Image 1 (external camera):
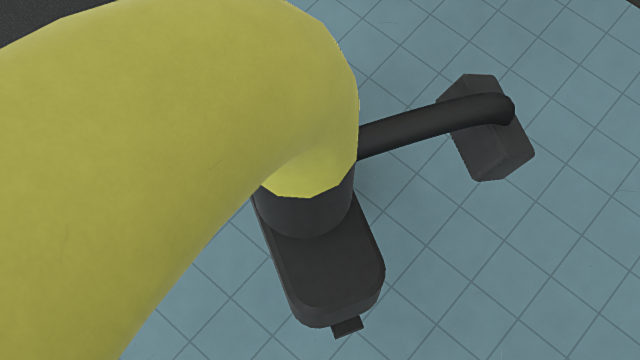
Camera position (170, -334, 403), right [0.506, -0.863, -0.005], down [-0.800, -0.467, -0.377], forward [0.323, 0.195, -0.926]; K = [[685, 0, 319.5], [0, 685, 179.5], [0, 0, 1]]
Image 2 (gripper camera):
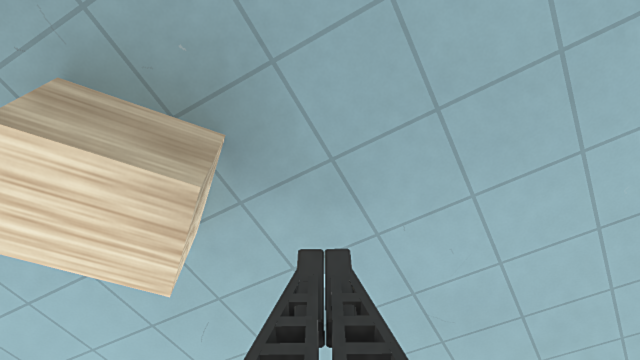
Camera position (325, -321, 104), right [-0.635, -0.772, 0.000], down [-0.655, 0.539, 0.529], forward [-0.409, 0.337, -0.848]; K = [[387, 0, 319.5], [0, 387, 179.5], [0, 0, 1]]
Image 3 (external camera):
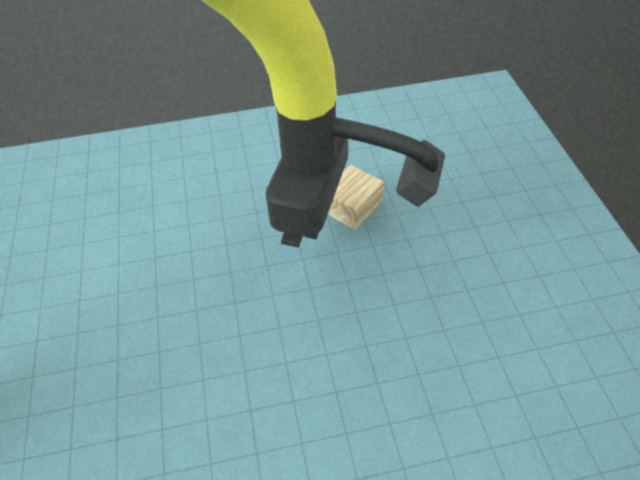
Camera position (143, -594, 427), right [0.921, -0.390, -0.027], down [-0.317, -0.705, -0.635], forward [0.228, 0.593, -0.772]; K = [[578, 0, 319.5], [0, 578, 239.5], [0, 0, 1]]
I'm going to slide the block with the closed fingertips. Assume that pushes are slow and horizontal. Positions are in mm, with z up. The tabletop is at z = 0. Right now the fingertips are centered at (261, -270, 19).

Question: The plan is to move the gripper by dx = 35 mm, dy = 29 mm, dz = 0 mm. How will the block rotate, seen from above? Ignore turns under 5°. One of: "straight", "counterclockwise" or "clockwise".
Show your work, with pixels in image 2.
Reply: The push goes from (324, 261) to (168, 239).
In image 2, it goes mostly left.
The center of mass is at (115, 189). Projected to the push's height, it's at (107, 199).
The push's line passes below the center of mass.
Pushing left, below the center of mass, turns it clockwise.
Answer: clockwise

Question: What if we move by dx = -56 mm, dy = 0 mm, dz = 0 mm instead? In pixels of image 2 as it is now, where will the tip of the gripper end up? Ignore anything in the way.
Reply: (423, 351)

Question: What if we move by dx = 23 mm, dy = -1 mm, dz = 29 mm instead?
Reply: (260, 293)

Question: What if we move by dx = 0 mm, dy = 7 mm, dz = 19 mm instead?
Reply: (304, 323)

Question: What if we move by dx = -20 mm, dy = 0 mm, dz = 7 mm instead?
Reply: (365, 313)
